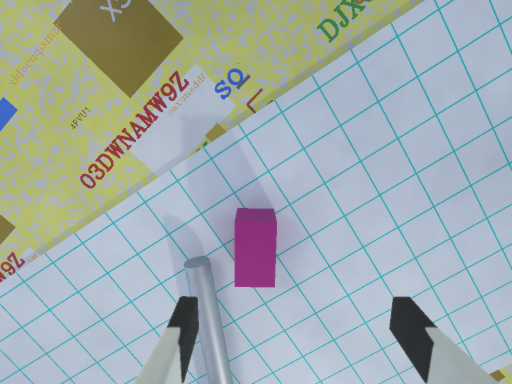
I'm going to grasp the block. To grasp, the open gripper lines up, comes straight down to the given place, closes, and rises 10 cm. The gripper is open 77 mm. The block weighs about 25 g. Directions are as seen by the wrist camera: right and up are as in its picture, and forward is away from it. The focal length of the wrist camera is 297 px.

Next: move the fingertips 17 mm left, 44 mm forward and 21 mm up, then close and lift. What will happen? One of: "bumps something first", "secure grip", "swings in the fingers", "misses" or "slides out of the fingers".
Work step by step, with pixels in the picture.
Open fingertips: [183, 242] and [323, 242]
Their height above the table: 34 mm
Way in: clear.
Between the pads: nothing. They close 6 mm short of it.
Answer: misses

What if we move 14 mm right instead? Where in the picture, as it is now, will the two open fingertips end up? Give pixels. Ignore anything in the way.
[234, 312] and [426, 313]

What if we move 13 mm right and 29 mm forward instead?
[235, 289] and [389, 289]

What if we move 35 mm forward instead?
[212, 285] and [359, 285]

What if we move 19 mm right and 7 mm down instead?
[246, 329] and [438, 329]
